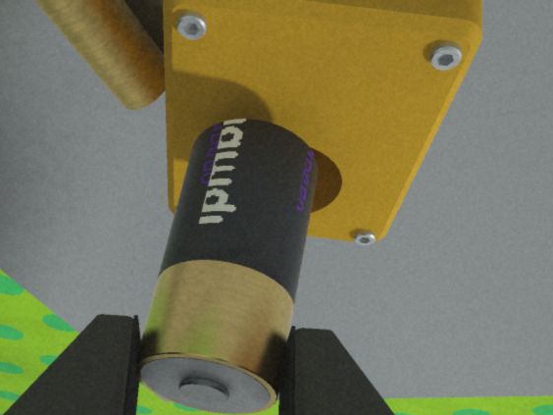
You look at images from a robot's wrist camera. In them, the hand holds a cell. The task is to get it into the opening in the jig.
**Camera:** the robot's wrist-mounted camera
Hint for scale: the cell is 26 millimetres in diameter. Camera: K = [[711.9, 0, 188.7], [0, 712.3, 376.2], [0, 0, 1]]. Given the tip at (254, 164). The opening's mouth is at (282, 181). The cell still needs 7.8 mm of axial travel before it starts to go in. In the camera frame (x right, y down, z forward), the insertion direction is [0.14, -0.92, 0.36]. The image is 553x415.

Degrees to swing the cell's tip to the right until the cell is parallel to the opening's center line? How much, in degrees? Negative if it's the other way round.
-4

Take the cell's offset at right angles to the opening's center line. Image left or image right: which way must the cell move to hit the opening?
Image right

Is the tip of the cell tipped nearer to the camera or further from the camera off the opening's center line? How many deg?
further, 1°

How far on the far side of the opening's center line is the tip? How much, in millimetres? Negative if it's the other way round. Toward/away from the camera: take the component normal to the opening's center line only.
-15.1

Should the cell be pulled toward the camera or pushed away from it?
pushed
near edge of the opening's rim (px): (288, 142)
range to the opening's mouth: 16.9 cm
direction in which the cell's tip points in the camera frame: [0.21, -0.90, 0.37]
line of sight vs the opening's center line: 53°
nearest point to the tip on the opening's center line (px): (278, 210)
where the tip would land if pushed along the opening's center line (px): (258, 133)
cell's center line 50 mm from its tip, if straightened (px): (222, 392)
